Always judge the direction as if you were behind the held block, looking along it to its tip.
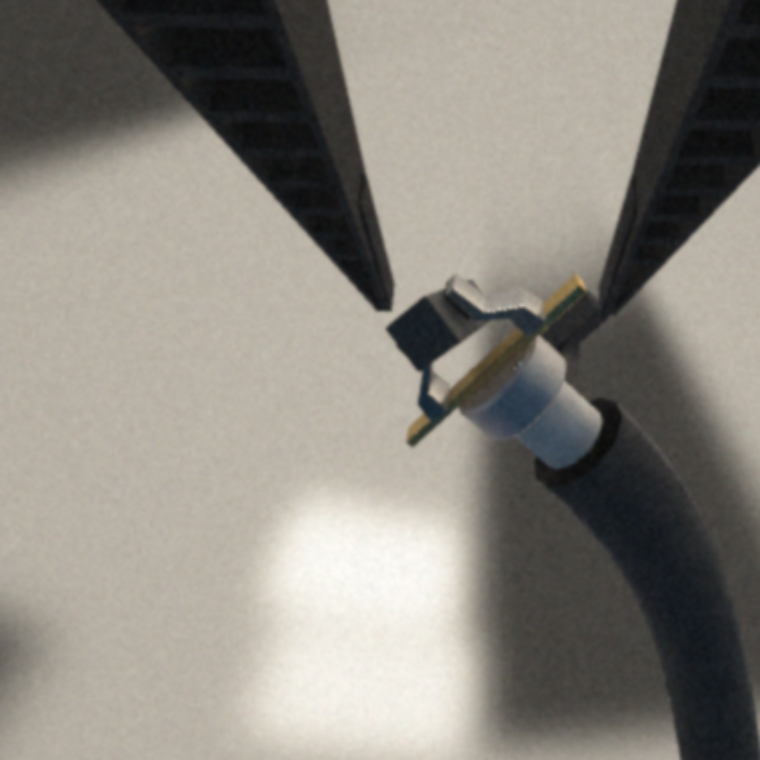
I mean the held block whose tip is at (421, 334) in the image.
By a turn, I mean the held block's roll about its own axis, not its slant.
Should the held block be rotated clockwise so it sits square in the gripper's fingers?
yes

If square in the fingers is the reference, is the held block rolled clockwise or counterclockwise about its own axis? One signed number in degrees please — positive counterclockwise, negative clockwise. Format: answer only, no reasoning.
6.0
